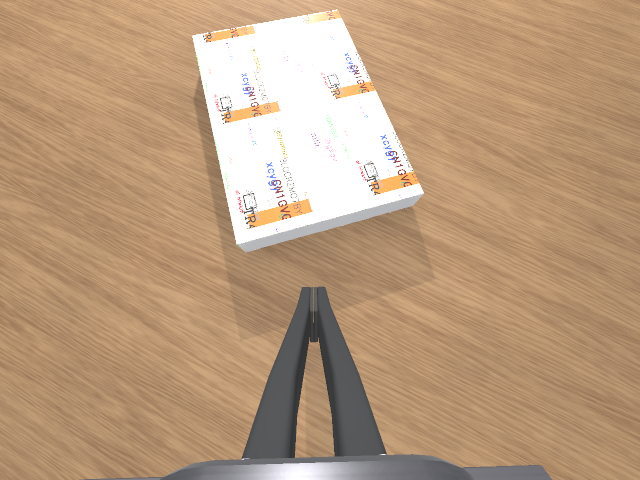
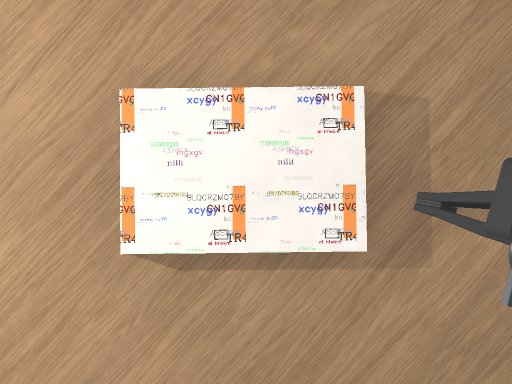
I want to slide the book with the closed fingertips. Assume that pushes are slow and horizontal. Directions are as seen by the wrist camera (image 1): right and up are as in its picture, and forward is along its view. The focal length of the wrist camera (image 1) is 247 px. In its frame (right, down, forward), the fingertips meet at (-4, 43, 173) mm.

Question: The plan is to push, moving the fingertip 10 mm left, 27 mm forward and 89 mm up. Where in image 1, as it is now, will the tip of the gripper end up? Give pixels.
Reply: (302, 182)

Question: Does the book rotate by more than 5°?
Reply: No

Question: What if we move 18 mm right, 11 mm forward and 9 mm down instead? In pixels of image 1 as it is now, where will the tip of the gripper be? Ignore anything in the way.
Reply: (337, 309)

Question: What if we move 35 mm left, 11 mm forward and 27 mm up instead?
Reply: (267, 260)

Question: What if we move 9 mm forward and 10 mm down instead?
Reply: (314, 312)

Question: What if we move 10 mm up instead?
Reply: (313, 286)

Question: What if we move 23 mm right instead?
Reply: (346, 301)

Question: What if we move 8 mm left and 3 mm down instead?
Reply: (302, 305)
